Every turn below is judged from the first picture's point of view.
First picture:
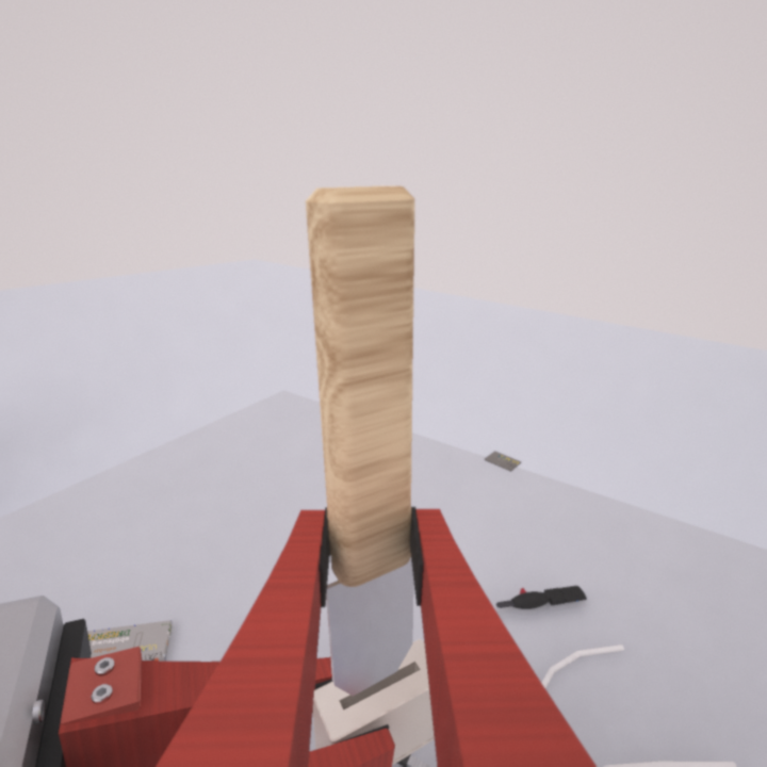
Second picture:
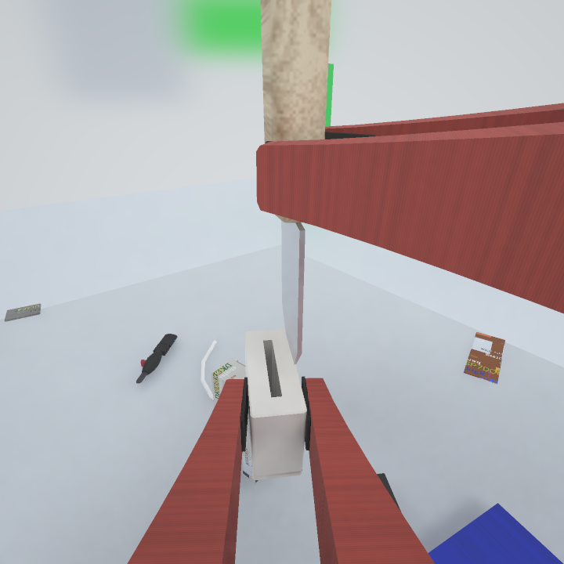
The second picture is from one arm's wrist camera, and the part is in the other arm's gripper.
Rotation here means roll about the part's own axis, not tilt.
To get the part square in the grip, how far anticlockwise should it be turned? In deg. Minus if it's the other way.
-28
